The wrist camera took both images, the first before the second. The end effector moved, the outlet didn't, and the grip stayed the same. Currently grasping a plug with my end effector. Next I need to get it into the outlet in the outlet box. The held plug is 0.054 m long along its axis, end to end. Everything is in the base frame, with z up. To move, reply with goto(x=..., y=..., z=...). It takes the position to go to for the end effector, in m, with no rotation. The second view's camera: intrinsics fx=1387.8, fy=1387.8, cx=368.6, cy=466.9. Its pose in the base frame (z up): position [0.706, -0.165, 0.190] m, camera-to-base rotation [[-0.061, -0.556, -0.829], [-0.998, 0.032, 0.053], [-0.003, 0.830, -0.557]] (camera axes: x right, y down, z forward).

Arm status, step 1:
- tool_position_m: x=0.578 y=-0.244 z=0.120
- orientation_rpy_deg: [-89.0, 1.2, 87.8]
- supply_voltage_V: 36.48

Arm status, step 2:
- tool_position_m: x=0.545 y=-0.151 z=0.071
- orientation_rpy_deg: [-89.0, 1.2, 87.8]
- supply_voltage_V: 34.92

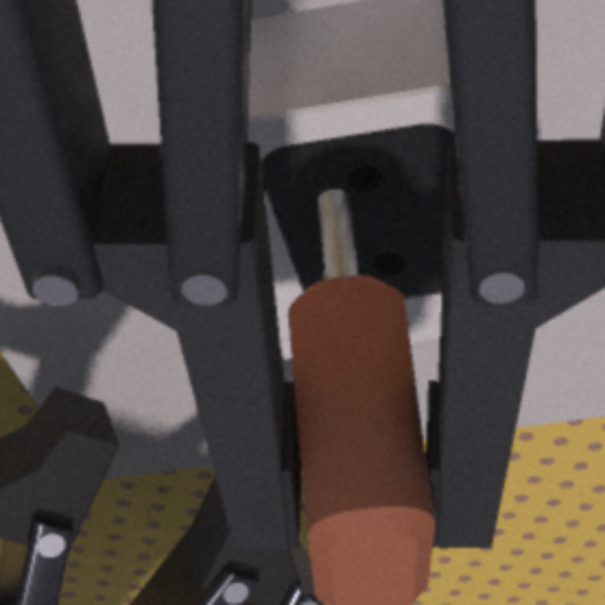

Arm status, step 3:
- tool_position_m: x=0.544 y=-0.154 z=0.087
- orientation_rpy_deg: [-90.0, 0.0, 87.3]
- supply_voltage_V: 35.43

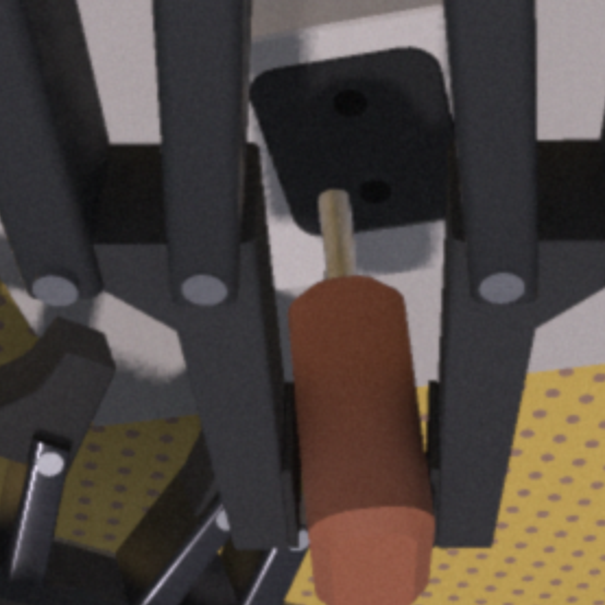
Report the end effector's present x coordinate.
0.544

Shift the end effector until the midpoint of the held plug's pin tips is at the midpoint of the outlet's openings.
goto(x=0.540, y=-0.158, z=0.065)
